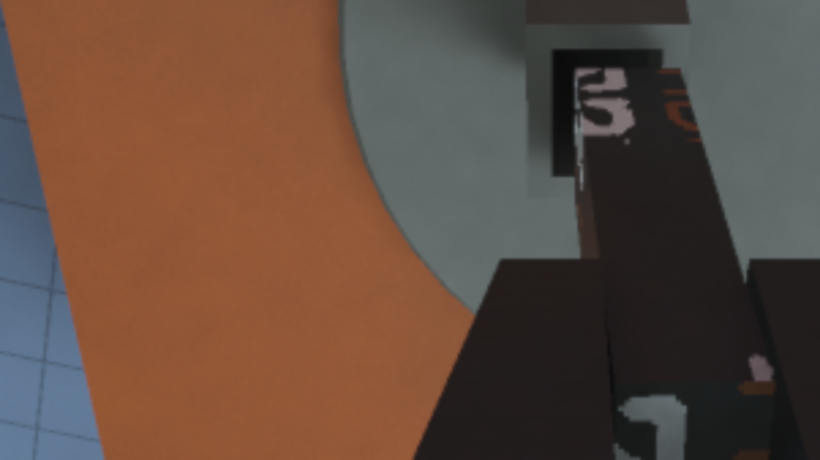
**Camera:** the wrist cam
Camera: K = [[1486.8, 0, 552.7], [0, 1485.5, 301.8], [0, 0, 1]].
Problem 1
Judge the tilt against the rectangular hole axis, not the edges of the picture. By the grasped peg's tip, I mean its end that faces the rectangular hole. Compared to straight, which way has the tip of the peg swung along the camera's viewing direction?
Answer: Away from the camera
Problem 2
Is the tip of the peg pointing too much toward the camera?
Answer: No
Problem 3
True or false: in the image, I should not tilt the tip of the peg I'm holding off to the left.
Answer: True
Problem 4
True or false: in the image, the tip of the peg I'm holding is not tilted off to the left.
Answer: False
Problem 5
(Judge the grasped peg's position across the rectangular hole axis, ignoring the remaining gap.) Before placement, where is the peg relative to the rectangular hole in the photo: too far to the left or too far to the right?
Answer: It's too far to the right.
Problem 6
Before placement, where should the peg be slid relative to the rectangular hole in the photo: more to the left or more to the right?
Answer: It should be slid more to the left.
